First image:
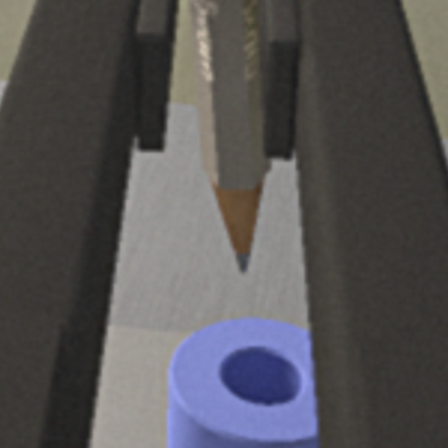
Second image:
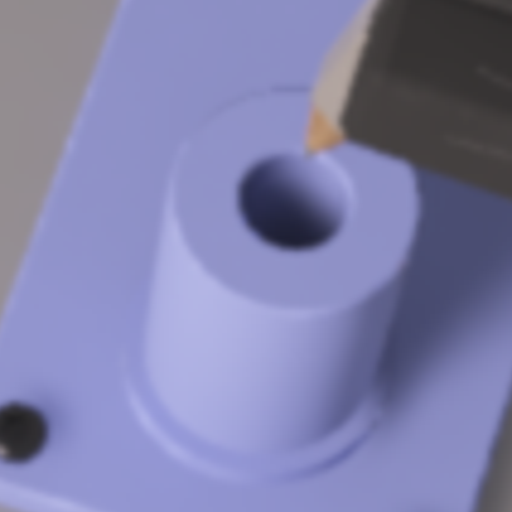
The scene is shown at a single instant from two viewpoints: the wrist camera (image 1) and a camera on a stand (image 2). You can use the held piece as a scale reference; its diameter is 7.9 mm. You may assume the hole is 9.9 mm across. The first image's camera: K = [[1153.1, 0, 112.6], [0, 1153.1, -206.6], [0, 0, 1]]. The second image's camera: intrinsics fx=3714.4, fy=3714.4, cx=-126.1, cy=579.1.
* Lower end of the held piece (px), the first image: [243, 271]
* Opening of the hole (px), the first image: [262, 374]
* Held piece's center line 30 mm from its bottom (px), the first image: [229, 58]
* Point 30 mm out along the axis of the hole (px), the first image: [272, 147]
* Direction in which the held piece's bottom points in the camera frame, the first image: [0.09, 0.93, 0.35]
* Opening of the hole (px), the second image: [295, 199]
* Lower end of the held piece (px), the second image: [307, 154]
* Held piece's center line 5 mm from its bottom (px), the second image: [323, 134]
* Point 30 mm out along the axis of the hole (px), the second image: [334, 33]
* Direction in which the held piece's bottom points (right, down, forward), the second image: [-0.15, 0.22, 0.96]
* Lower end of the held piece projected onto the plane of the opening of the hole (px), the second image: [290, 226]
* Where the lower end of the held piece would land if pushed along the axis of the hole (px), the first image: [239, 374]
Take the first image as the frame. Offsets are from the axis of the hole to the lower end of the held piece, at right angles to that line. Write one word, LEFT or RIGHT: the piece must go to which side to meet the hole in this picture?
RIGHT
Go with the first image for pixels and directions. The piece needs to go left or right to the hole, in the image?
Right
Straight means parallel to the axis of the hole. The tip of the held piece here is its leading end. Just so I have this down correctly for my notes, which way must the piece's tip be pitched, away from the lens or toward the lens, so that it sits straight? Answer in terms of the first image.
Toward
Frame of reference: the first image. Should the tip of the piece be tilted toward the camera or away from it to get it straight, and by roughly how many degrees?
Toward the camera, 10.8°
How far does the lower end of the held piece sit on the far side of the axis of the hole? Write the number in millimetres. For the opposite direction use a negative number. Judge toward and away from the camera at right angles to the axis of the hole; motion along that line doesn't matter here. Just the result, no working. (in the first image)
-0.5
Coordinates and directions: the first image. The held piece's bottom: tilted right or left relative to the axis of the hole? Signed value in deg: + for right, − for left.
4.6
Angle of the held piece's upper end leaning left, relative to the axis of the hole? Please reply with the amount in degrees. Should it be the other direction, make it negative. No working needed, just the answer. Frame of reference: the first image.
4.6
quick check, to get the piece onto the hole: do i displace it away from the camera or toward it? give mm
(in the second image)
away from the camera, 2.8 mm
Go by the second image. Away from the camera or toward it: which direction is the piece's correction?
Away from the camera.
